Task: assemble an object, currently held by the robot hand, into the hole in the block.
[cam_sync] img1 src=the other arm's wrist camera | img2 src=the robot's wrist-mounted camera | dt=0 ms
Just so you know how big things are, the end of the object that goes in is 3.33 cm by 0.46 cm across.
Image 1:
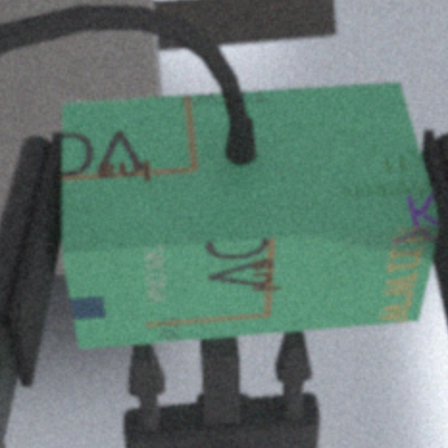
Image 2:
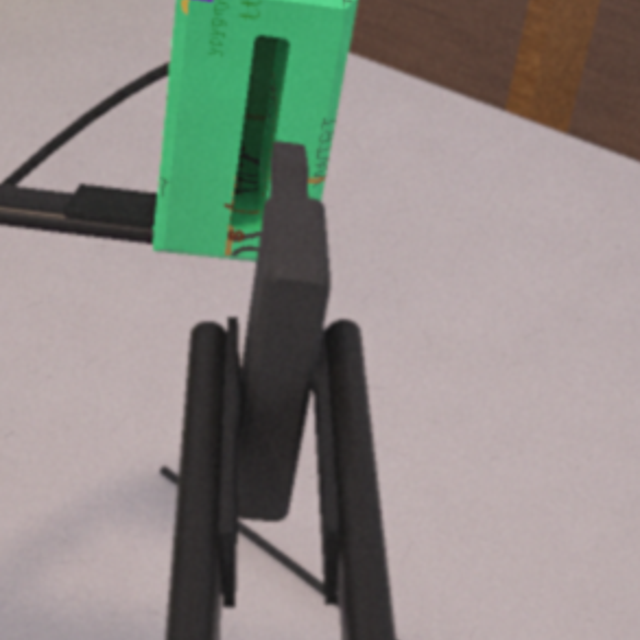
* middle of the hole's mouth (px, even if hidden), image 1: x=238, y=259
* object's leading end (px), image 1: x=219, y=344
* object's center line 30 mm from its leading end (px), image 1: x=222, y=433
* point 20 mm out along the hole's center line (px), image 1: x=237, y=331
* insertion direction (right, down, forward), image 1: [0.03, -0.66, -0.75]
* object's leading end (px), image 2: x=275, y=236
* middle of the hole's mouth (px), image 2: x=258, y=137
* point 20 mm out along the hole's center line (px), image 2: x=262, y=195
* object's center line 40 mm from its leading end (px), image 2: x=277, y=394
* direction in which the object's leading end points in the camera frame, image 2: [-0.05, -0.56, 0.82]
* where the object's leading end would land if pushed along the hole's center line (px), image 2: x=269, y=155
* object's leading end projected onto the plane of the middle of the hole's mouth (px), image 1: x=219, y=249
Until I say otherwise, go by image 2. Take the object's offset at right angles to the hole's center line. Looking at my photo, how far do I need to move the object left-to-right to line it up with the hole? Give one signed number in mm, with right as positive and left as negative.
-1.6 mm
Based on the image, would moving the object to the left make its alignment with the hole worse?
No
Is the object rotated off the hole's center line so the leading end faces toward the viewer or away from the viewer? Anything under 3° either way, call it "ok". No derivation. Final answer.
ok
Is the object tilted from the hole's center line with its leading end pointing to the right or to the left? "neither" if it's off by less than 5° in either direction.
neither
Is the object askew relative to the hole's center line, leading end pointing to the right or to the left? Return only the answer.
right
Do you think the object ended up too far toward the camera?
No
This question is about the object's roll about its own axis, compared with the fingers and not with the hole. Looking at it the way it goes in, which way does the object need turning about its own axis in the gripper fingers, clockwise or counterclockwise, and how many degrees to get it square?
8.5° counterclockwise
